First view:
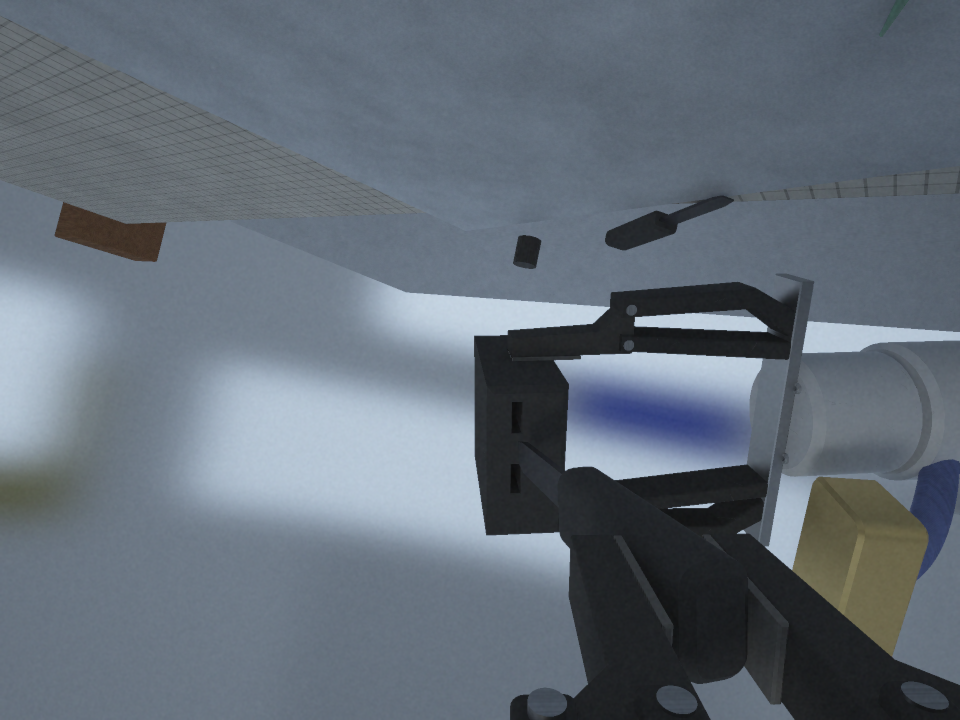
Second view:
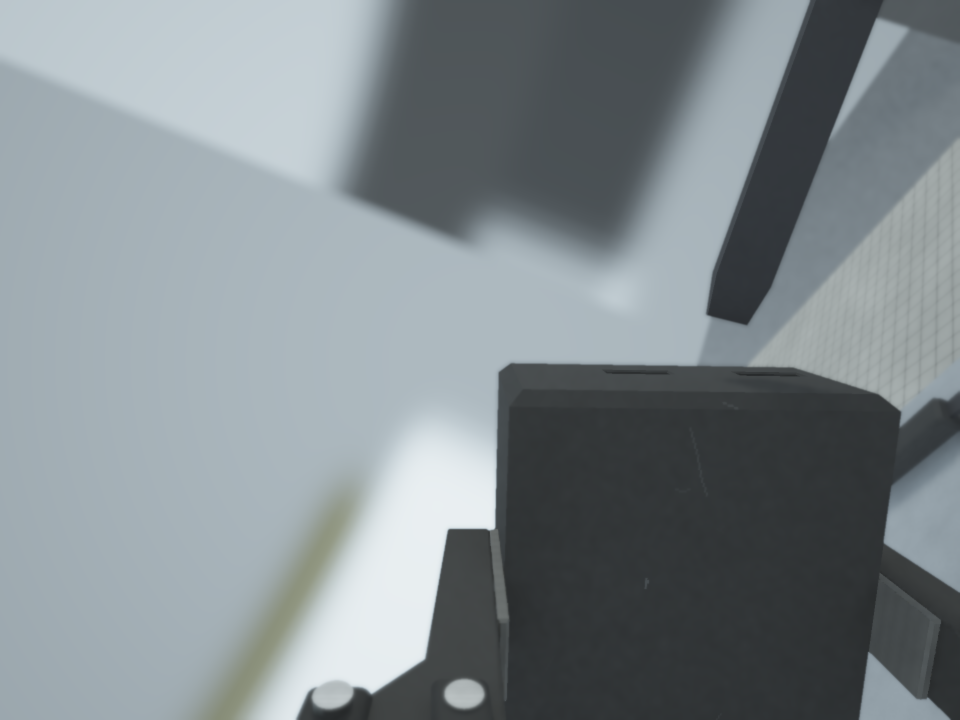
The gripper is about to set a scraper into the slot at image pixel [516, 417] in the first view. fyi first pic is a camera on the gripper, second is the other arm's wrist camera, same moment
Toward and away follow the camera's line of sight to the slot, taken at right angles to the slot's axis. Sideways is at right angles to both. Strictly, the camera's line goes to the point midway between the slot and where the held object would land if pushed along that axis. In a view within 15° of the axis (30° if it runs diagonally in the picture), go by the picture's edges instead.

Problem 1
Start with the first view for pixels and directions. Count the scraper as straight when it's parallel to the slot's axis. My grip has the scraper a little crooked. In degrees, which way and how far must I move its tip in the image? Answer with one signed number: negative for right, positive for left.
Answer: -11°
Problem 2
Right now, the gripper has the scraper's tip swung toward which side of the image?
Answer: Left
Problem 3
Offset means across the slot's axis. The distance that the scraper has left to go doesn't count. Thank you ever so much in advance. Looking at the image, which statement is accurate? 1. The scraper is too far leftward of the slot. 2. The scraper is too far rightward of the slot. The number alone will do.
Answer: 1
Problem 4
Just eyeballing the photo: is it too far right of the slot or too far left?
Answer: It's too far left.
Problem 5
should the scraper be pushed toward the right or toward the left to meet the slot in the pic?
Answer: toward the right
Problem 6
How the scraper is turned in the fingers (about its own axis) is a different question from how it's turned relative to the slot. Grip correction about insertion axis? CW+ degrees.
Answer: +3°
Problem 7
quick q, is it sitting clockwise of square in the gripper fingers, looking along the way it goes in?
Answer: no
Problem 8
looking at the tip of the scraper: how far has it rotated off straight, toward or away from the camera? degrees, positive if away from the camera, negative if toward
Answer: +10°
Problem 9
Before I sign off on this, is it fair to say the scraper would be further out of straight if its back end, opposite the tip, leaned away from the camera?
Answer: No
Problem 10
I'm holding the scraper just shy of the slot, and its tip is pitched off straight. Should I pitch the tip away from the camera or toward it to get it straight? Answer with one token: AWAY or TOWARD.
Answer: TOWARD
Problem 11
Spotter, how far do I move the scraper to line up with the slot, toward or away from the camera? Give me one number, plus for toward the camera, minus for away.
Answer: +9 mm
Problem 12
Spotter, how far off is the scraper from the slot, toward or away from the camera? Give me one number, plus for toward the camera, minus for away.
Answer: -9 mm
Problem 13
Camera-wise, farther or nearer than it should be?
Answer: Farther
